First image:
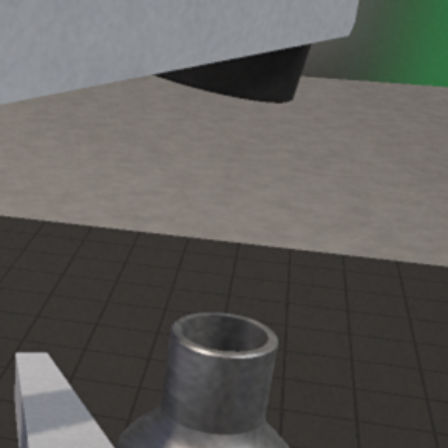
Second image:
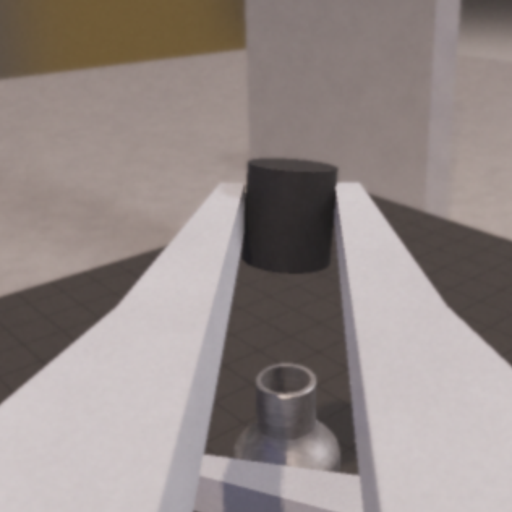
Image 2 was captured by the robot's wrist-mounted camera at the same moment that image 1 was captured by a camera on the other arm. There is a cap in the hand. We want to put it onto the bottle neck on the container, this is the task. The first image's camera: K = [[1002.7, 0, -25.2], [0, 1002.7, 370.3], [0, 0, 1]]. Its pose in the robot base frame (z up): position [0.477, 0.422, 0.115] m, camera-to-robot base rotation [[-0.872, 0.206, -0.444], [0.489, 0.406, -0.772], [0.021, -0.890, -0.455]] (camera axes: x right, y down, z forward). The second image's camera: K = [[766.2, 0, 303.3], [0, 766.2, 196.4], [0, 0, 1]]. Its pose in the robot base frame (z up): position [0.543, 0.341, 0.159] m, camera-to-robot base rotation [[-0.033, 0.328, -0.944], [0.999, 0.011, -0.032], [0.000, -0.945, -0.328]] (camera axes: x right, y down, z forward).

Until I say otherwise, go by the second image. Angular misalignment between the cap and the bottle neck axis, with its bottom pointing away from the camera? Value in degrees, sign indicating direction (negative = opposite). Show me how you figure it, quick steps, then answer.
If it were straight, the cap would be seen about 66° from end-on
It's seen about 75° from end-on
Its rear end leans 75 - 66 = 9° further from the camera, so its bottom points nearer to the camera
Answer: -9
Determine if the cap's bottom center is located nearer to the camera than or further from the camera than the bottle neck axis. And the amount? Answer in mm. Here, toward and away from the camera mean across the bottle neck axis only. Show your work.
The second image: bottom at (285, 261), bottle neck at (285, 379)
The first image: bottom at (211, 81), bottle neck at (224, 332)
Let g be the gap along the axis, d the offset away from the second image's camera, and s the offset to the right in the second image
s ≈ 0.2 mm
In the second image it looks 24.3 mm out along the axis: 0.84 g + 0.54 d = 24.3
In the first image it looks -5.5 mm across the axis (right is positive): 0.66 d + 0.75 s = -5.5
Solving: g = 34.4 mm, d = -8.6 mm
Answer: 8.6 mm nearer
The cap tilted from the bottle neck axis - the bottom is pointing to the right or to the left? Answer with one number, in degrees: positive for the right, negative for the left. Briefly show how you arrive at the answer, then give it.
Bottom at (285, 261)
20 mm back along its center line: (292, 167)
If it were straight, that would be at (285, 170)
The difference has a component of 7.8 px to the right
At about 4.88 px/mm, that's 7.8 / 4.88 = 1.6 mm
Its rear end leans asin(1.6 / 20) = 5° that way, so its bottom points to the left
Answer: -5
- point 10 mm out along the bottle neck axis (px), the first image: (234, 263)
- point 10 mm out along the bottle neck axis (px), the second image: (285, 341)
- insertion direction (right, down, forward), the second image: [0.00, 0.94, 0.33]
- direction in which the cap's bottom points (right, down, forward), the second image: [-0.08, 0.98, 0.18]
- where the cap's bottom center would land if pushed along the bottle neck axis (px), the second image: (286, 400)
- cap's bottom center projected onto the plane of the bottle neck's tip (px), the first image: (178, 347)
